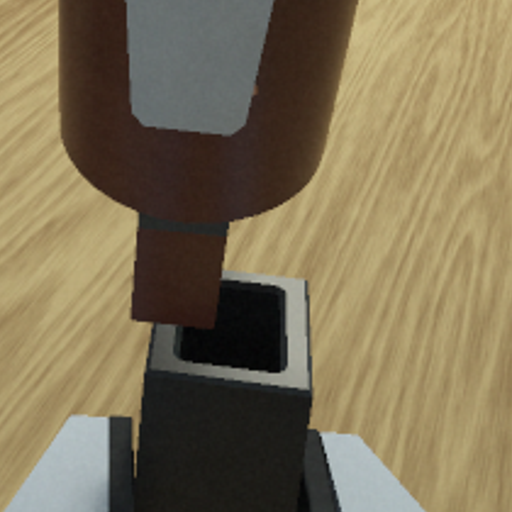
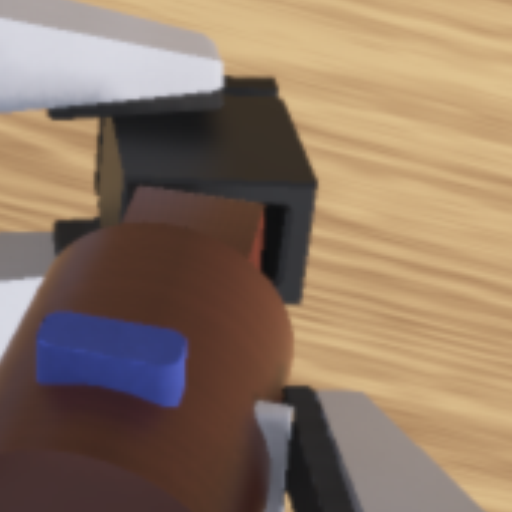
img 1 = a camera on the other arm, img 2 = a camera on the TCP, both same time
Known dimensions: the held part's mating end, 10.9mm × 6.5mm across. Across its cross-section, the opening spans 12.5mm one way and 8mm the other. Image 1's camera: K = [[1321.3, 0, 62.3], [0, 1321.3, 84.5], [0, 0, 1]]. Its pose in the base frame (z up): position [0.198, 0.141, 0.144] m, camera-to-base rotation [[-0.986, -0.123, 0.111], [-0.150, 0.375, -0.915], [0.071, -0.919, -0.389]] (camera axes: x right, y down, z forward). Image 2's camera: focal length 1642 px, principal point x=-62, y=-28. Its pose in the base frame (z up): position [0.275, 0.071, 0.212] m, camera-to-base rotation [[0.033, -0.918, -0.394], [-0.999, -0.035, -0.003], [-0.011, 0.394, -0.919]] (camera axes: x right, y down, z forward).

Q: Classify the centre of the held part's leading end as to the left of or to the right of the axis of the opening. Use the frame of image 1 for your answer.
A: left
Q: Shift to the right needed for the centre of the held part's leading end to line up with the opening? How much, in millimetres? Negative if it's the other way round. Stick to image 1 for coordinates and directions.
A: 5.0
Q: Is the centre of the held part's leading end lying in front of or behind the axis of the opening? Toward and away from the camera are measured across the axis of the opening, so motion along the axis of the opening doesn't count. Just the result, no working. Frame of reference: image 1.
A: in front
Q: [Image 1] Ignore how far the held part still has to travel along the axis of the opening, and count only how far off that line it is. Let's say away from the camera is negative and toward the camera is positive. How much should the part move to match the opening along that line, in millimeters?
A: -2.6 mm
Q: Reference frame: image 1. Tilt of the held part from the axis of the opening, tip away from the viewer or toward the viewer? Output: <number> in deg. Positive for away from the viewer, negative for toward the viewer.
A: 18
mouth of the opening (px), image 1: x=232, y=321
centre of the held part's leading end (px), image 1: x=175, y=274
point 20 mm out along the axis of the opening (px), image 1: x=258, y=102
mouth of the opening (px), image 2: x=214, y=244
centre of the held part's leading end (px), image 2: x=199, y=225
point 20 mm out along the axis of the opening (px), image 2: x=251, y=376
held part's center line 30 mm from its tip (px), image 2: x=125, y=435
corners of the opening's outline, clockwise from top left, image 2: x=149, y=203, x=287, y=208, x=277, y=283, x=142, y=279
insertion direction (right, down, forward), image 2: [0.01, -0.38, 0.93]
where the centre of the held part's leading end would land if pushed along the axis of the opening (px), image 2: x=191, y=195
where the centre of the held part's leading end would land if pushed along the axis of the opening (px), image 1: x=169, y=330
